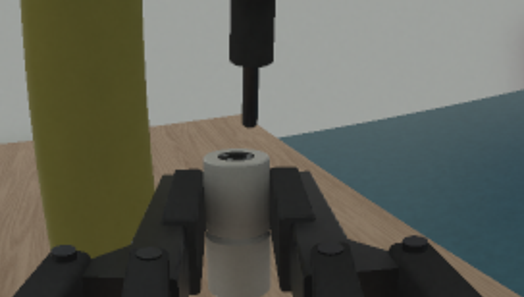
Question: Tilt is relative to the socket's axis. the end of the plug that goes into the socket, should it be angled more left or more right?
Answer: right

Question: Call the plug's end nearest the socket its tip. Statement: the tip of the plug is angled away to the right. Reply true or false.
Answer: false

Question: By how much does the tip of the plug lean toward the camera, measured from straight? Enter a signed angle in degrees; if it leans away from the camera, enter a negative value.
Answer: -14.5°

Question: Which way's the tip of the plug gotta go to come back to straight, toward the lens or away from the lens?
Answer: Toward

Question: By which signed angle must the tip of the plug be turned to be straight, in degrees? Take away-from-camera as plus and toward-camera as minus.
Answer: -14.5°

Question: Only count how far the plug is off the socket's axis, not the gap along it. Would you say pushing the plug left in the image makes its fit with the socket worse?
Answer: No

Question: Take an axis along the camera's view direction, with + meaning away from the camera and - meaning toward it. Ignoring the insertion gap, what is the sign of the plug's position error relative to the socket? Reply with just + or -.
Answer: +

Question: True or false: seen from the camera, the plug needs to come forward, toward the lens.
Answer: True
